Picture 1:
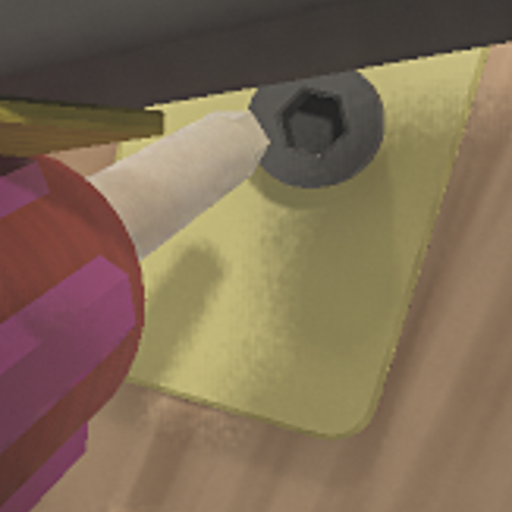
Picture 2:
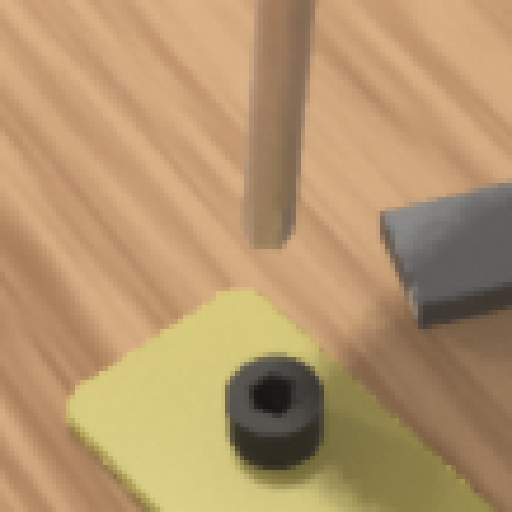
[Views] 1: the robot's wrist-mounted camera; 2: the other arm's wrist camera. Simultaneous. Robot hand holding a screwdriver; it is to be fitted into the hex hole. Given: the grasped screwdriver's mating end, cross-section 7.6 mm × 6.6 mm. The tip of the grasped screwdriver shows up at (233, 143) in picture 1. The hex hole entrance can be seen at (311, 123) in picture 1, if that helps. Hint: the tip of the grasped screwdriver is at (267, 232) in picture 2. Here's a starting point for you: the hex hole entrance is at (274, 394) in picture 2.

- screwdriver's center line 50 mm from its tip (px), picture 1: (117, 217)
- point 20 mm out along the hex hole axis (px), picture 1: (292, 119)
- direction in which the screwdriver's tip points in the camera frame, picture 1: [0.39, -0.24, 0.89]
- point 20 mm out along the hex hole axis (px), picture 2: (269, 319)
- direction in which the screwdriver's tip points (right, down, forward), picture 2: [-0.09, 0.55, 0.83]
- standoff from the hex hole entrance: 45 mm
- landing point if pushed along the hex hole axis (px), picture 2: (278, 414)
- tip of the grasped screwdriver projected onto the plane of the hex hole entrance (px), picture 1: (287, 146)

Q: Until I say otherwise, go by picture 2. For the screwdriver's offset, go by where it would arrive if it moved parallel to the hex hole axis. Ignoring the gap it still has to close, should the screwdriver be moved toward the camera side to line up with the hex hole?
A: No

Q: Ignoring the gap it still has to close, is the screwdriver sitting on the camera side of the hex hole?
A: Yes

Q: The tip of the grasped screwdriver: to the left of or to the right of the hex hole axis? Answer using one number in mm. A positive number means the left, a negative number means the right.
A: 0

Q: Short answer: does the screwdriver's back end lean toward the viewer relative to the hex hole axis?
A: yes

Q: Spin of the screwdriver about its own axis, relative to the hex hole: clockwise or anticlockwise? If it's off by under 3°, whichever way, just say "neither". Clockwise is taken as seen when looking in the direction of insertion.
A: anticlockwise

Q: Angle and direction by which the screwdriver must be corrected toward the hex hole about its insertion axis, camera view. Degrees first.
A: 16° clockwise

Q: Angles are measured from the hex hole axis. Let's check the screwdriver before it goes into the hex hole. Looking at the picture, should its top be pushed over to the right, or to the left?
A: Left
